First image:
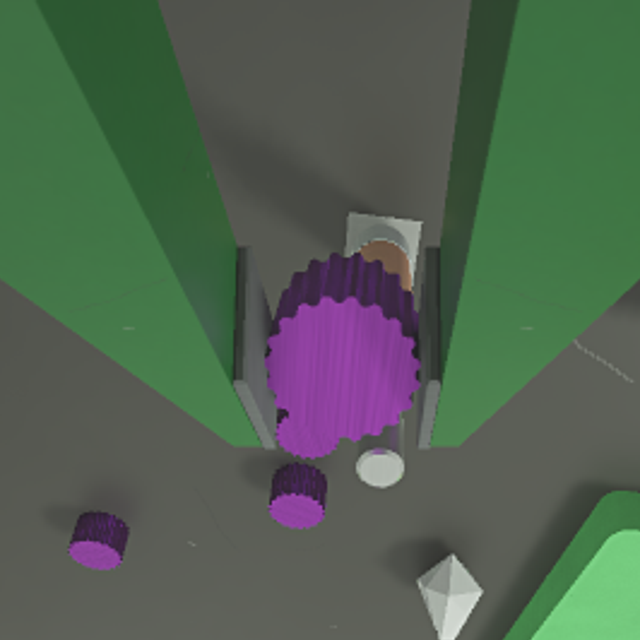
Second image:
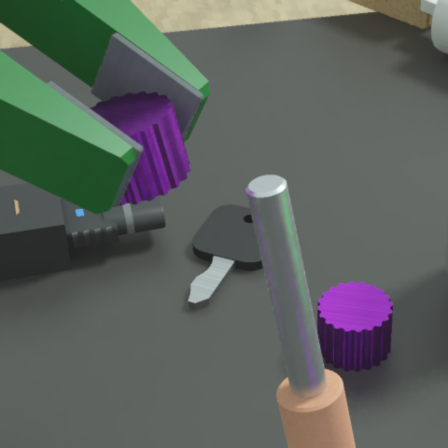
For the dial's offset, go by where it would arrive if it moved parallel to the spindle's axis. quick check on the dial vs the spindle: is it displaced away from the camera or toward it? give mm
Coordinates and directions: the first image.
toward the camera, 24.6 mm

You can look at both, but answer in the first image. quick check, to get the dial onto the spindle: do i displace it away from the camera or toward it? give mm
away from the camera, 24.6 mm

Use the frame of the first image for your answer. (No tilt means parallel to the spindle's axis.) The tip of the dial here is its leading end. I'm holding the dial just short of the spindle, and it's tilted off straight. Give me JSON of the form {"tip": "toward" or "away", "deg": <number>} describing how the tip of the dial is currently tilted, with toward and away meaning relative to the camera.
{"tip": "away", "deg": 2}

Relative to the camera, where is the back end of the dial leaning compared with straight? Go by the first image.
Toward the camera

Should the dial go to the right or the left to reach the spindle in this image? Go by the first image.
The right

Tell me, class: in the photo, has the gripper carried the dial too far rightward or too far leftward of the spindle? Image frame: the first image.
It has carried it too far leftward.
